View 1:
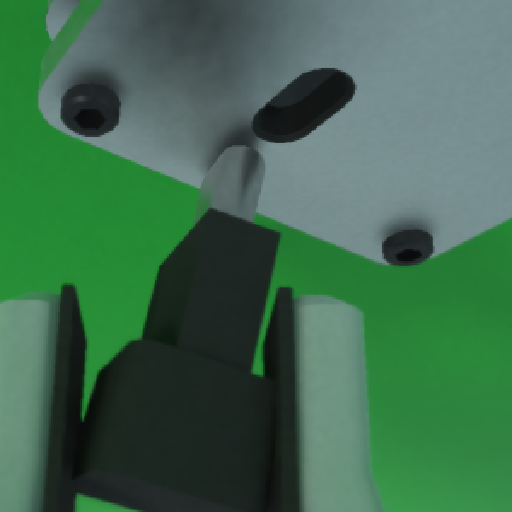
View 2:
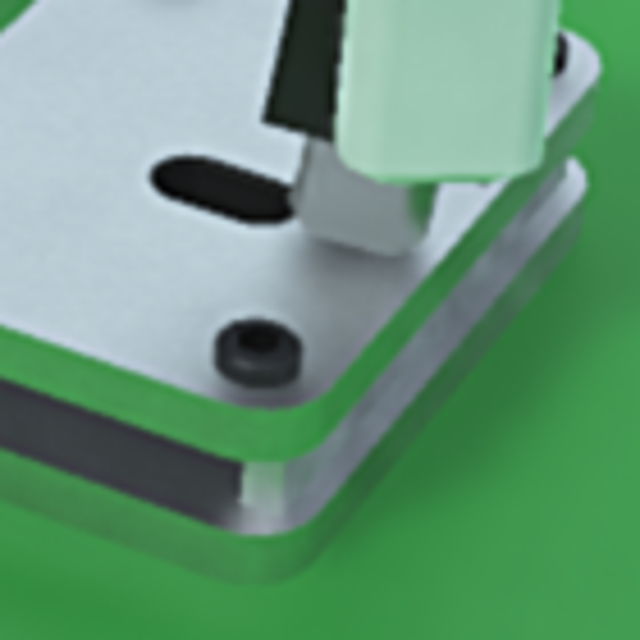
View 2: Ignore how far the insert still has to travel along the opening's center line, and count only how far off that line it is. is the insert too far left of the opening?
no

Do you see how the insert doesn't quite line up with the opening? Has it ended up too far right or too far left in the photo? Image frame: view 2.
It's ended up too far right.

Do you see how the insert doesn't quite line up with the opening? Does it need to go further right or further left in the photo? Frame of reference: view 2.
It needs to go further left.

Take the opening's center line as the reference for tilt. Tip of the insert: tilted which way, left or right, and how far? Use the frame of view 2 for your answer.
6° to the left

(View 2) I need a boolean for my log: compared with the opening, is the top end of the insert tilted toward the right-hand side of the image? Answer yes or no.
yes

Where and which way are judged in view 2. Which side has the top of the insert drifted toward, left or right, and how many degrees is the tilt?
Right, 6°

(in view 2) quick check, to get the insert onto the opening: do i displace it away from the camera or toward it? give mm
away from the camera, 4 mm

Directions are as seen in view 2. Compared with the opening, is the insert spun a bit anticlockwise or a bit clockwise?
anticlockwise

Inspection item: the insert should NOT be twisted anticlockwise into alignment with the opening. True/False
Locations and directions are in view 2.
True

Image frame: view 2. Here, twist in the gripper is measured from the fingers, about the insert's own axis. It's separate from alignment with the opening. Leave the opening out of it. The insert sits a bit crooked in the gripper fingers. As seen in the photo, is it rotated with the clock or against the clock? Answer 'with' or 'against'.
with

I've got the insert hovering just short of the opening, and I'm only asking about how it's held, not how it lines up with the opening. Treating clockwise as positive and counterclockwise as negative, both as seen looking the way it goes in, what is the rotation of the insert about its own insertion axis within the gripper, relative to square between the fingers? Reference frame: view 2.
19°

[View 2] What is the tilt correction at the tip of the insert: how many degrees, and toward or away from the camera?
10° toward the camera

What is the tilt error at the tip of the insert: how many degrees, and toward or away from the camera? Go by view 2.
10° away from the camera
